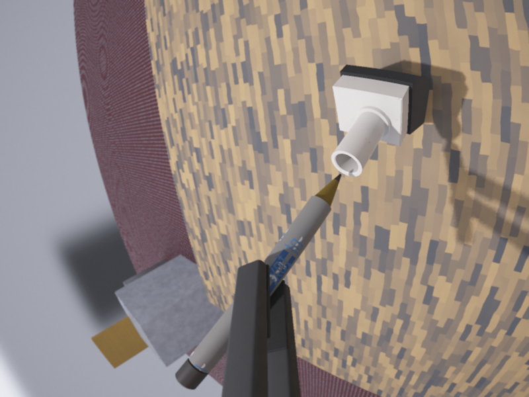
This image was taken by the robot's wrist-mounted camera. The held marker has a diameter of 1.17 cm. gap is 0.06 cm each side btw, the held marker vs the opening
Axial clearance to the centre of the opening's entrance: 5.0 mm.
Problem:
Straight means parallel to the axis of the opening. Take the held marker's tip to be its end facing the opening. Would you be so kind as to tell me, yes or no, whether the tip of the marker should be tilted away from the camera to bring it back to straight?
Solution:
Yes
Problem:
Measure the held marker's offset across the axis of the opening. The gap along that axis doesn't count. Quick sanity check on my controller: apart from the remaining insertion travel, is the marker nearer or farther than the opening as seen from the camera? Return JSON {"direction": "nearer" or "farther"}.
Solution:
{"direction": "farther"}
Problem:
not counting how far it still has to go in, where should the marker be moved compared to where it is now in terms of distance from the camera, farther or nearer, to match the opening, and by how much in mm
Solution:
nearer, 3.3 mm
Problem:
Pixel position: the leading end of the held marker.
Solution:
[340, 174]
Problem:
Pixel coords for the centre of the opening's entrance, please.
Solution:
[346, 164]
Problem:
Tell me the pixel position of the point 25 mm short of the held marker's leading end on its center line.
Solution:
[313, 213]
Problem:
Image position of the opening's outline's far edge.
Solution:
[342, 170]
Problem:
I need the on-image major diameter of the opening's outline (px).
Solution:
26
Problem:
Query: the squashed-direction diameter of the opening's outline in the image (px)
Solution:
15
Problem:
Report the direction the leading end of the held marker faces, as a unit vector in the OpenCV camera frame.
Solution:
[0.59, -0.77, 0.25]
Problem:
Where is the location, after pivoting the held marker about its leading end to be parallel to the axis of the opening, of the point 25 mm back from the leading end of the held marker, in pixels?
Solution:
[315, 212]
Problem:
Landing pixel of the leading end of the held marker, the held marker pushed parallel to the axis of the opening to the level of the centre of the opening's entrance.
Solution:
[344, 167]
